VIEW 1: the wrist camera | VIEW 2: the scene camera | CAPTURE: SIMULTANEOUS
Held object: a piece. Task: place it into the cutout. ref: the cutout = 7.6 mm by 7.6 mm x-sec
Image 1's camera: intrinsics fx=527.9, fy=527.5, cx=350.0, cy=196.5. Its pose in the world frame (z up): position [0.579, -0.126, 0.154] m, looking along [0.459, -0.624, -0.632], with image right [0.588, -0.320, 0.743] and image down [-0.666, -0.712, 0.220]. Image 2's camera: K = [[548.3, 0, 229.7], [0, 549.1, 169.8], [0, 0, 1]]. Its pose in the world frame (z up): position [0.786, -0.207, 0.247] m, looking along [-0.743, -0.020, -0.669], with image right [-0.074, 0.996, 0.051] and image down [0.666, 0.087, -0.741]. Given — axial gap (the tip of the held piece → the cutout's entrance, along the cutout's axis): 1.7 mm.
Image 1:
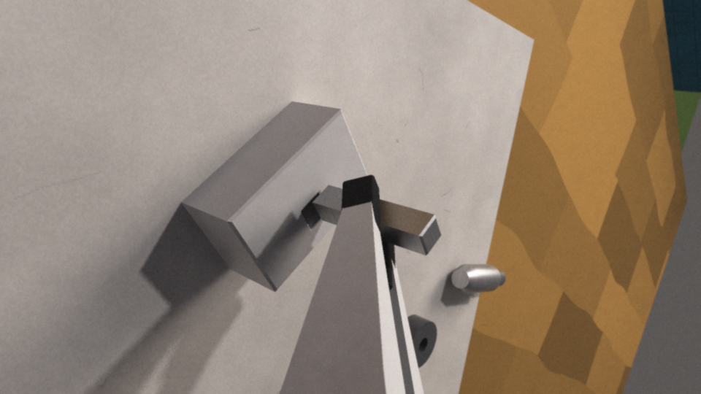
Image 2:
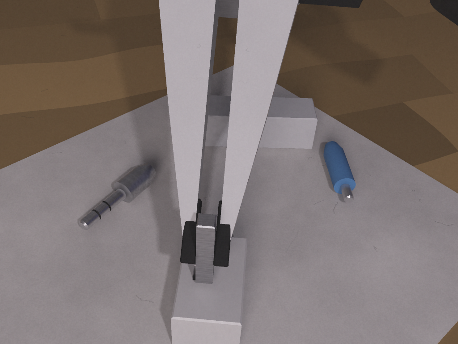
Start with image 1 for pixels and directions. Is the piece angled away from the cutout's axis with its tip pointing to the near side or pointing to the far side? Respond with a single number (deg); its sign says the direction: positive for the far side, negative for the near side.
0
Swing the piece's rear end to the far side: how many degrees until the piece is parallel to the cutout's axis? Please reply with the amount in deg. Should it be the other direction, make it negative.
0
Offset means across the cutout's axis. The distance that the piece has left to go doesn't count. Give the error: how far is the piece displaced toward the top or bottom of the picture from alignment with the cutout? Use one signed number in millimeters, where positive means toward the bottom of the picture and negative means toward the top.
-3 mm
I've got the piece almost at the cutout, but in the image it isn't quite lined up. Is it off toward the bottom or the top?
top
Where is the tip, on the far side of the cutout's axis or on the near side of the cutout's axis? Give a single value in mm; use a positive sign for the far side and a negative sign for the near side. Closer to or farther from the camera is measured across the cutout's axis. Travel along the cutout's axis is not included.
1
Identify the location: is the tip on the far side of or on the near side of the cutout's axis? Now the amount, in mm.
Far side, 1 mm
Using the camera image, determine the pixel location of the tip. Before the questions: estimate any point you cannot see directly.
(323, 202)
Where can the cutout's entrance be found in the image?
(314, 211)
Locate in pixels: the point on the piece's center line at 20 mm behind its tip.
(378, 219)
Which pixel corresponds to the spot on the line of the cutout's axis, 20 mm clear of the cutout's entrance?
(368, 229)
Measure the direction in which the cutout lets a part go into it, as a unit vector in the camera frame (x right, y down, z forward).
[-0.74, -0.22, 0.63]
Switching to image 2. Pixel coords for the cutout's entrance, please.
(202, 273)
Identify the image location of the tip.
(204, 277)
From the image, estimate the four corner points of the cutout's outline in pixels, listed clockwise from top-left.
(194, 265), (211, 267), (210, 281), (192, 279)
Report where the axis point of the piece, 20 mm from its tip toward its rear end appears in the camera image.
(205, 247)
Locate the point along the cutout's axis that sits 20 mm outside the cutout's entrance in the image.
(203, 243)
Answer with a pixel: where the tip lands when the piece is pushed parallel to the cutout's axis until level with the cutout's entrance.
(204, 279)
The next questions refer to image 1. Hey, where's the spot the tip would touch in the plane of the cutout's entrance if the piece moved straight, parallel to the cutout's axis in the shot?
(319, 200)
